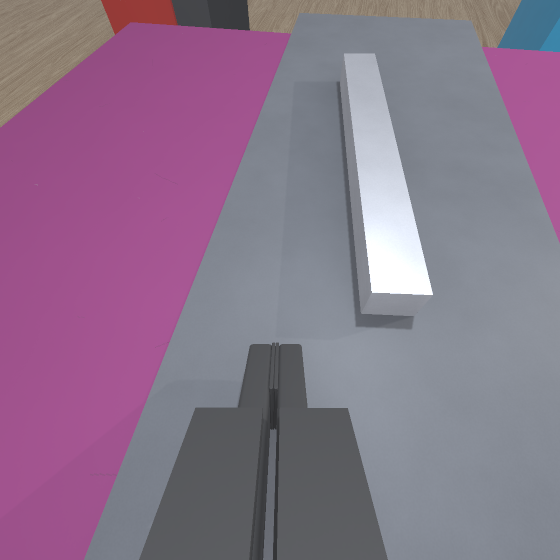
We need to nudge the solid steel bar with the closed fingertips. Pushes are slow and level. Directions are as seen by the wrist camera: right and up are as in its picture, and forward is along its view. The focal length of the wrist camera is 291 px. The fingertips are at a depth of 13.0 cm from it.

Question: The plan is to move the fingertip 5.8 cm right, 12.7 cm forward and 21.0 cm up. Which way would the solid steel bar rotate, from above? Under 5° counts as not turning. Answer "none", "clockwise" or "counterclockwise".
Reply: none

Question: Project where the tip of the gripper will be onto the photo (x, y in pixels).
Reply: (344, 83)

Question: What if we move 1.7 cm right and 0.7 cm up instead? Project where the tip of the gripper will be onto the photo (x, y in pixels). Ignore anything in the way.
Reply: (313, 346)
